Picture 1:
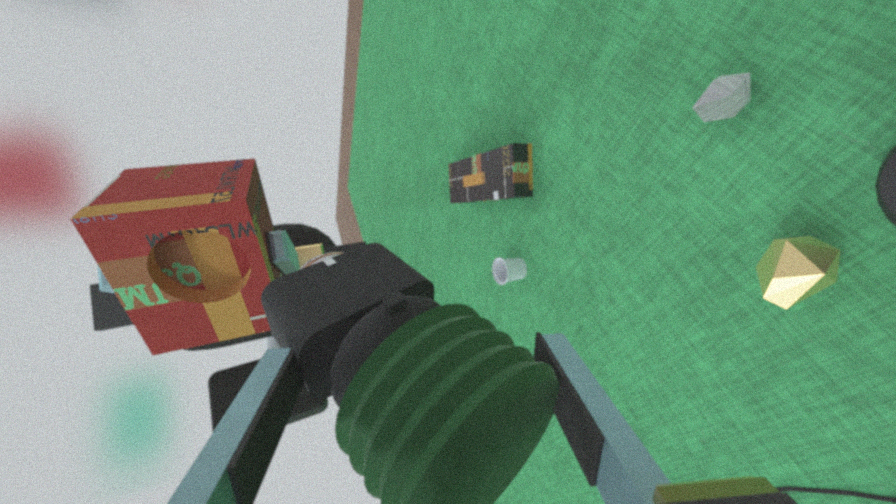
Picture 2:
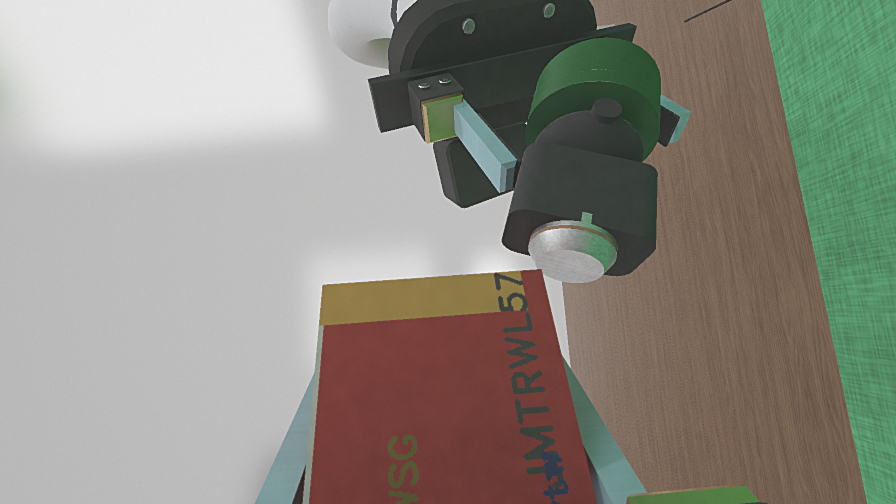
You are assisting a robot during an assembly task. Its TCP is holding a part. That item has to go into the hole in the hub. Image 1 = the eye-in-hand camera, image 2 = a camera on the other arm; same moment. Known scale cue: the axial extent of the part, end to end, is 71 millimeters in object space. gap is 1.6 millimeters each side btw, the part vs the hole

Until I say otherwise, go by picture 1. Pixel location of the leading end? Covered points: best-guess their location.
(322,279)
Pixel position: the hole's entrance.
(201,268)
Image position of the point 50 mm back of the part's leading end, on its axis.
(425,388)
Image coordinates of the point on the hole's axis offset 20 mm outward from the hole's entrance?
(186,310)
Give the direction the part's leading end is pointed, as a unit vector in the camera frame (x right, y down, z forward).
[-0.66, -0.43, 0.61]
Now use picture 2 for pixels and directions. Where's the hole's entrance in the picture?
(447,326)
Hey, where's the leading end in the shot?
(568,267)
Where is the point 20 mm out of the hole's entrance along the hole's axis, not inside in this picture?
(441,256)
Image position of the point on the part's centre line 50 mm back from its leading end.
(588,134)
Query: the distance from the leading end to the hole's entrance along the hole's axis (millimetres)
12.1 mm
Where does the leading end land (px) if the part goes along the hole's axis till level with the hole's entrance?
(580,311)
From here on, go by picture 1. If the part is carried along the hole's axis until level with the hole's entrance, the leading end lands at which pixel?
(319,258)
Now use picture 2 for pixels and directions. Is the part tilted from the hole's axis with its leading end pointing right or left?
Left
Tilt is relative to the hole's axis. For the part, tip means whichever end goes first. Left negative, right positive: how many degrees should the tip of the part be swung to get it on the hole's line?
20.7°
